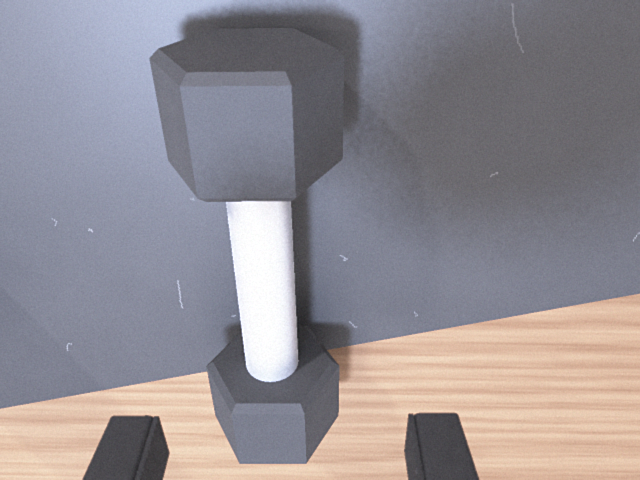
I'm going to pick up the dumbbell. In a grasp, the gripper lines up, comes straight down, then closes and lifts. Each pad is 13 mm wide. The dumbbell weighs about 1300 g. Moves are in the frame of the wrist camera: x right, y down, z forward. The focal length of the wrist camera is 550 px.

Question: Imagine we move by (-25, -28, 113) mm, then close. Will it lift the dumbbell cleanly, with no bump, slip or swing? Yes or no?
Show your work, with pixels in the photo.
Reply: Open fingertips: (181, 275) and (305, 274)
Their height above the table: 20 mm
Way in: clear.
The fingers overlap it by 19 mm from their tips.
Width at the pads: 23 mm
Once gripped, the pads press on it head-on.
Weight: about 1300 g
Center of mass: (265, 276), 5 mm horizontally from the middle of where it's gripped
The pads can hold that.
Answer: Yes

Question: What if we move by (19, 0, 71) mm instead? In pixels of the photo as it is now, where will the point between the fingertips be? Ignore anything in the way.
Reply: (353, 361)

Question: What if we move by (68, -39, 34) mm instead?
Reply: (533, 250)

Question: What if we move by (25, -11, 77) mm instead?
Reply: (367, 328)
